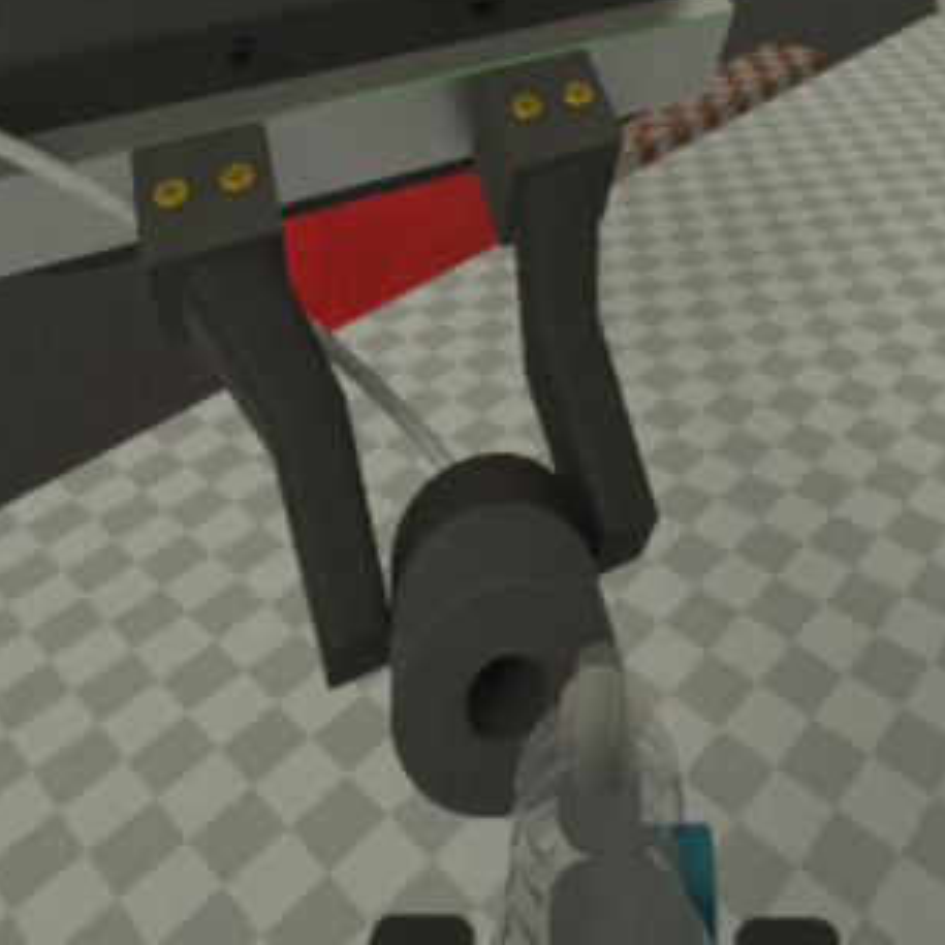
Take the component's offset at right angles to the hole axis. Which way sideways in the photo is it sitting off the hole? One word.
right
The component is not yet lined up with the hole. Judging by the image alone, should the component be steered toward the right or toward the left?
Toward the left
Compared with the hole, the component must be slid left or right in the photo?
Left
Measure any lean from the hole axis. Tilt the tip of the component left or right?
Left
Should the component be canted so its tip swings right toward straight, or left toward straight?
Left
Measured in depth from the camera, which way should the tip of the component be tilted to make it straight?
Toward the camera
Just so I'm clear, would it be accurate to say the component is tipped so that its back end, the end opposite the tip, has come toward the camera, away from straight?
Yes
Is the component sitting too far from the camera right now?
Yes
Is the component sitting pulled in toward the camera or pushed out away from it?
Pushed out away from the camera, 2 mm.
